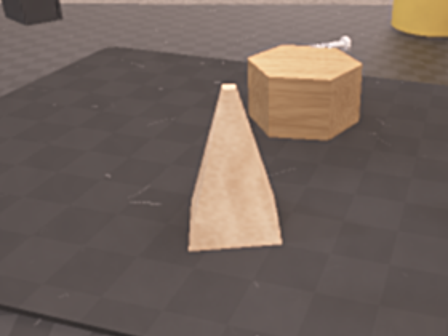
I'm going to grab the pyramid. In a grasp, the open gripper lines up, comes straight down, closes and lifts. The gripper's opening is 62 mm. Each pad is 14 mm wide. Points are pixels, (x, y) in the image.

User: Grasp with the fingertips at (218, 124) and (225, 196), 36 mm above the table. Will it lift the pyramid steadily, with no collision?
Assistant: Yes.
